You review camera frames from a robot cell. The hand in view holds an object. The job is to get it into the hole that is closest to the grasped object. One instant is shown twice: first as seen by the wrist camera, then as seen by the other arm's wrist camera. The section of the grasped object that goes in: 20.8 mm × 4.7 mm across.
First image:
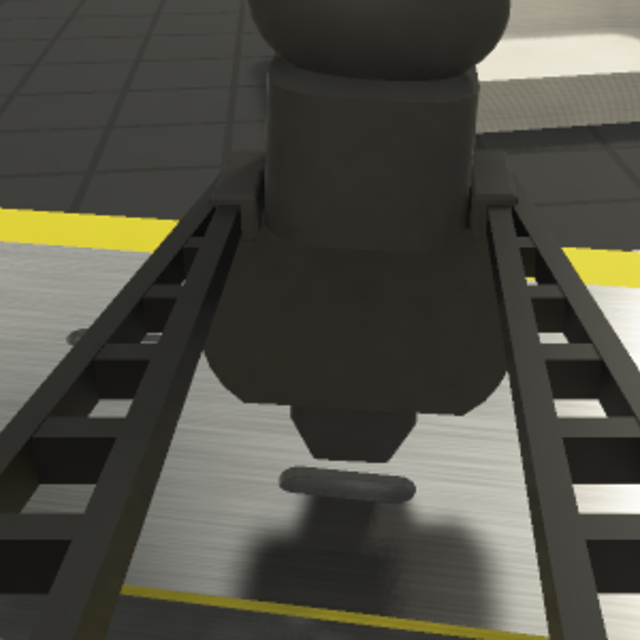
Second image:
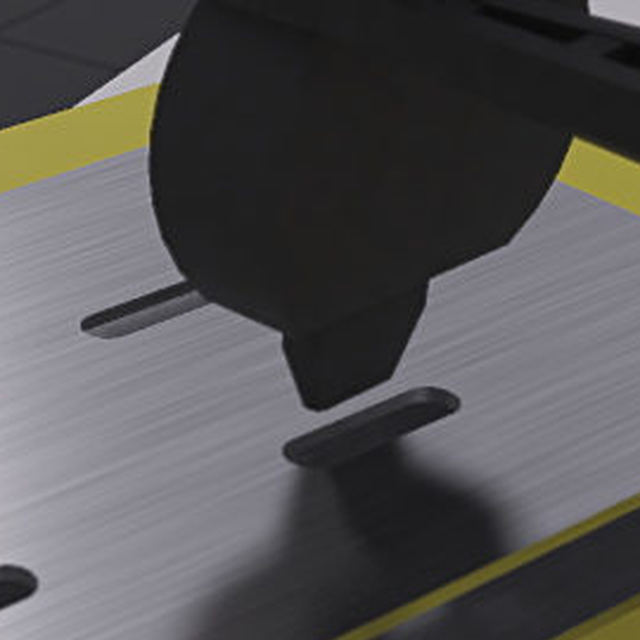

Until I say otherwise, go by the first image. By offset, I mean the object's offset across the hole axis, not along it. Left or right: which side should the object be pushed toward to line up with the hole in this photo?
left
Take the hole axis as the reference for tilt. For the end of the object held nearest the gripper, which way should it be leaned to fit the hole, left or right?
left
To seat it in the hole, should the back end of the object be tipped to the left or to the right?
left
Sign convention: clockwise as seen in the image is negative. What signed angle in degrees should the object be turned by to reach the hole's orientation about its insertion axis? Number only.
-9
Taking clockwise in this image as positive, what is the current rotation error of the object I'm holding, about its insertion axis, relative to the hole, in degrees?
-9°
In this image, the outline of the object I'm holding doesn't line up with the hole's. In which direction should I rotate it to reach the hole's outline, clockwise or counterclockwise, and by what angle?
Clockwise, 9°.
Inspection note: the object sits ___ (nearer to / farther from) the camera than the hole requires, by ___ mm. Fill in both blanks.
Farther from, 4.0 mm
